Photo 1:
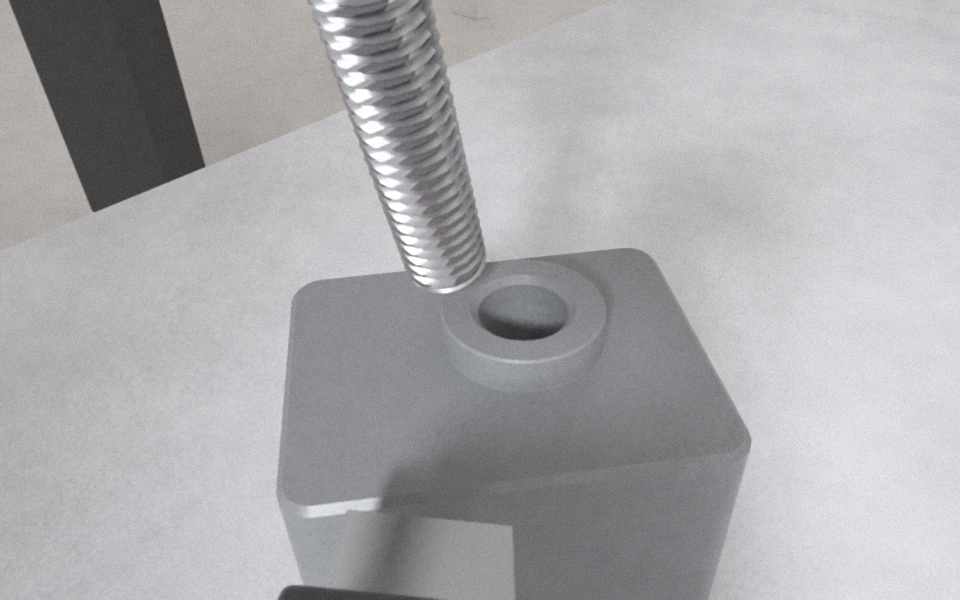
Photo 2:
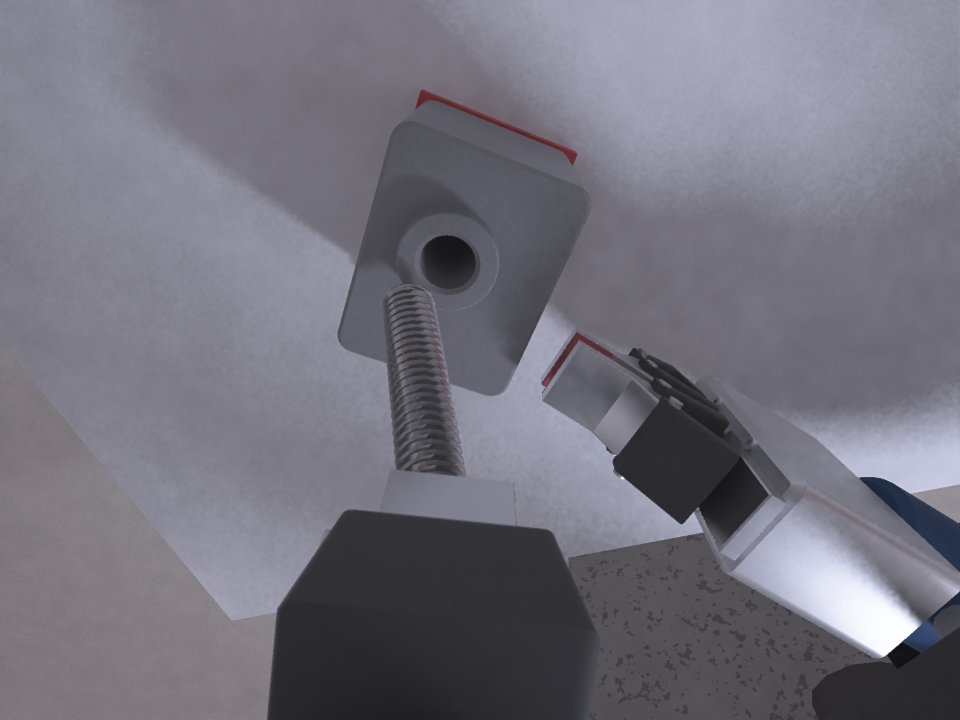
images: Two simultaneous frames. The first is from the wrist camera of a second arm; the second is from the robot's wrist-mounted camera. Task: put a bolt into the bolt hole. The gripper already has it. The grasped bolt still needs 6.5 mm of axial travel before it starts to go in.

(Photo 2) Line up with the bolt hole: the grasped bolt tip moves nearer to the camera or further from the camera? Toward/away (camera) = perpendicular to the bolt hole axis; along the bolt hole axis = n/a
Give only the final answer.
Nearer

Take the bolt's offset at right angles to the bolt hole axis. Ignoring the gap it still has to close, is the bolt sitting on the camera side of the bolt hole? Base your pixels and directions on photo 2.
No

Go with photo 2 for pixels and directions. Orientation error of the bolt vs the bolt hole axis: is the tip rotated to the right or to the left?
Left

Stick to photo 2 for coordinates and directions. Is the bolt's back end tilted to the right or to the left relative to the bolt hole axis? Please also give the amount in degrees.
Right, 15°

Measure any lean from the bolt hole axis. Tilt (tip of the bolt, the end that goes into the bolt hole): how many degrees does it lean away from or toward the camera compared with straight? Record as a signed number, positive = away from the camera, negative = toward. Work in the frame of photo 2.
-10°

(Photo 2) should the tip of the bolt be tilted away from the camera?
yes

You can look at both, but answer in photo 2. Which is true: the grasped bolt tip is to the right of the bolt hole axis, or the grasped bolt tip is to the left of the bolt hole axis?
Left

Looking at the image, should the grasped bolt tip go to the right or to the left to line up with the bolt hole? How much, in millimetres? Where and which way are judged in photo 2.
Right, 8 mm
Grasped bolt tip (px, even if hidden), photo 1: [446, 262]
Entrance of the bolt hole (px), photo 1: [523, 305]
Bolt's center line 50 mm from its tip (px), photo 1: [382, 43]
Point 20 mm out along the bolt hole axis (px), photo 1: [523, 215]
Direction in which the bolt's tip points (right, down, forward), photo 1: [0.15, 0.56, 0.81]
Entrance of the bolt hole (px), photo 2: [447, 264]
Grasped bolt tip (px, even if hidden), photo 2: [408, 302]
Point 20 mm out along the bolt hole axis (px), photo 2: [441, 290]
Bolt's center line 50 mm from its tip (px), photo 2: [425, 430]
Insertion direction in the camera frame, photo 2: [0.03, -0.50, 0.87]
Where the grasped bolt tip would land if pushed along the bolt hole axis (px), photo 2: [411, 294]
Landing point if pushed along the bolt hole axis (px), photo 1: [448, 289]

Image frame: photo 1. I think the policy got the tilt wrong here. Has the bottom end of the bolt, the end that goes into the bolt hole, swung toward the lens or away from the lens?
away

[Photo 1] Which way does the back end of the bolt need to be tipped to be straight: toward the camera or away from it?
The back end needs to be tipped away from the camera.
